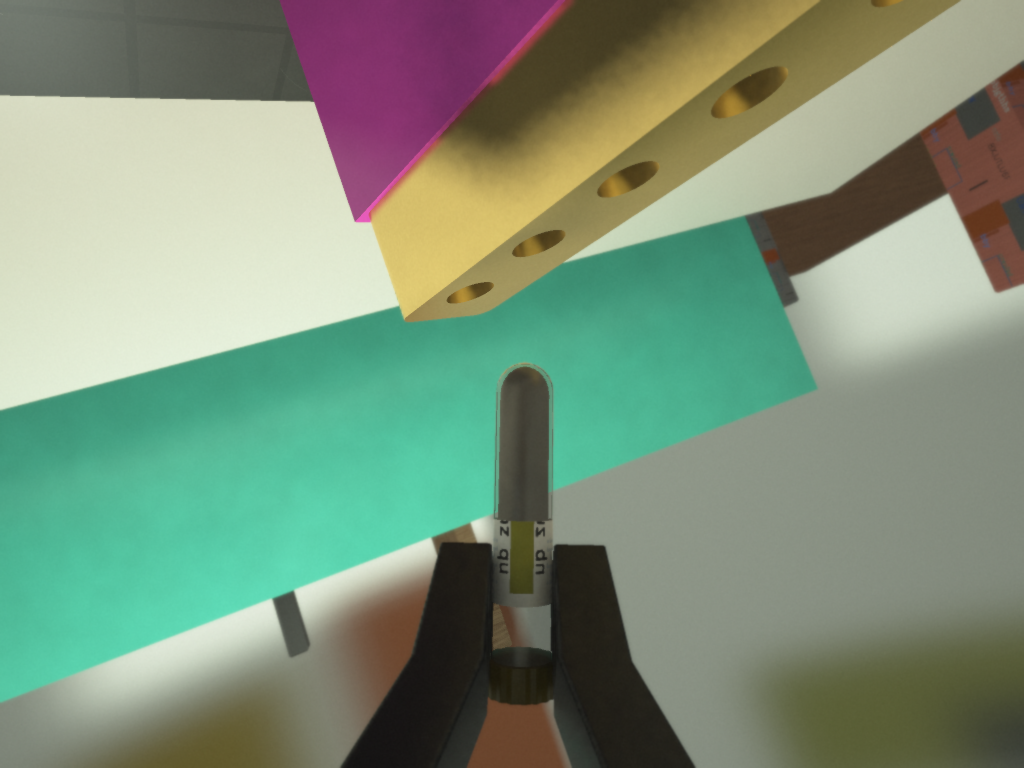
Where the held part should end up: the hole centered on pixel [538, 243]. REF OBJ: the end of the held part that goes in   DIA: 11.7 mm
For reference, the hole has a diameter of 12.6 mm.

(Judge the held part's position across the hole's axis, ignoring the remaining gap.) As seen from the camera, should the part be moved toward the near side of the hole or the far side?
far
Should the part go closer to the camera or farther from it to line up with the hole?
Farther
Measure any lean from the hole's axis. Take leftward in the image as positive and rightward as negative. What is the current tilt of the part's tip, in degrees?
-20°
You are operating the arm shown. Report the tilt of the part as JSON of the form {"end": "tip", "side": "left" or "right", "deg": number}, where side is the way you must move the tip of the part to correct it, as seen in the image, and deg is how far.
{"end": "tip", "side": "left", "deg": 20}
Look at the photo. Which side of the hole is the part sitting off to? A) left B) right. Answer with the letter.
A
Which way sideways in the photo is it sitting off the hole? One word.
left
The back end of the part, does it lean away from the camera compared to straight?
No
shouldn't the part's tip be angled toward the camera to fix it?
yes
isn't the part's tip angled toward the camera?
no
